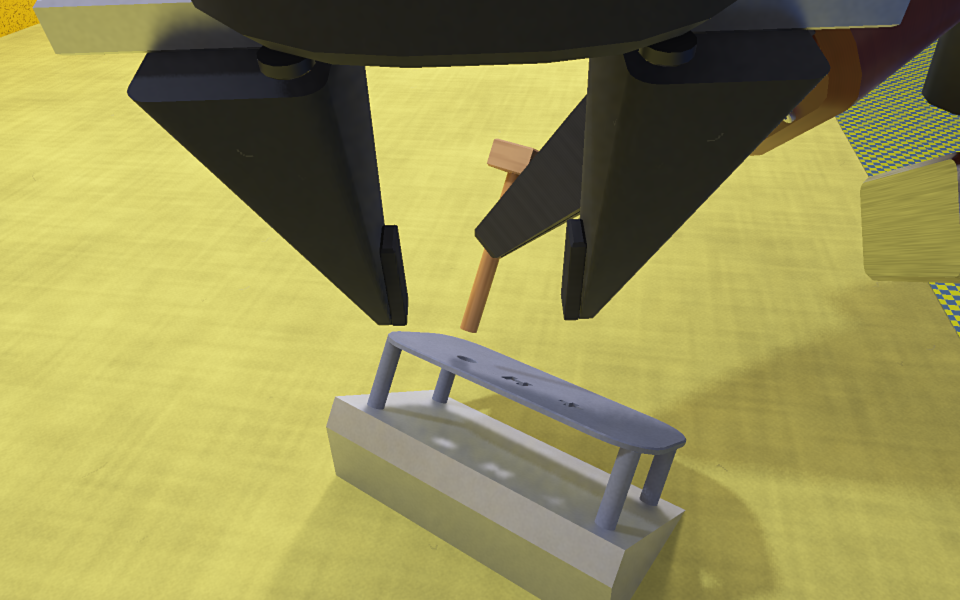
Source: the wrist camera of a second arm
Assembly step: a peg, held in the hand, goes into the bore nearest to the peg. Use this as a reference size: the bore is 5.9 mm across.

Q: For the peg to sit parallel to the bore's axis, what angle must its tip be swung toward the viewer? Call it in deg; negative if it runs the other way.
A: +3
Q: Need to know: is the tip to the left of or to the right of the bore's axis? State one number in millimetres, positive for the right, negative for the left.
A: -2
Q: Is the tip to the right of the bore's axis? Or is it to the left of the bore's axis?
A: Left
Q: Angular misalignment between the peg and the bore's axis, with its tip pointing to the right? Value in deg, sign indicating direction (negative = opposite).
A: 0
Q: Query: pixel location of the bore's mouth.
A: (467, 359)
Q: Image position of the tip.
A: (468, 330)
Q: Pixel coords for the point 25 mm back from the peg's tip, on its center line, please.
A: (495, 243)
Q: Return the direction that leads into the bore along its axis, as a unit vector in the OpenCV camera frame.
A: [-0.30, 0.95, 0.10]
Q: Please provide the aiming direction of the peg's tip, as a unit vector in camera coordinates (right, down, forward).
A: [-0.29, 0.94, 0.15]
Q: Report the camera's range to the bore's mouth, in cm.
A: 20.4 cm
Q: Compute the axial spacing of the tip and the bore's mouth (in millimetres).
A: 8 mm
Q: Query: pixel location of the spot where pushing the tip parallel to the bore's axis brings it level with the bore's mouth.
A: (459, 357)
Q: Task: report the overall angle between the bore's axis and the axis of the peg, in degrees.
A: 3 degrees
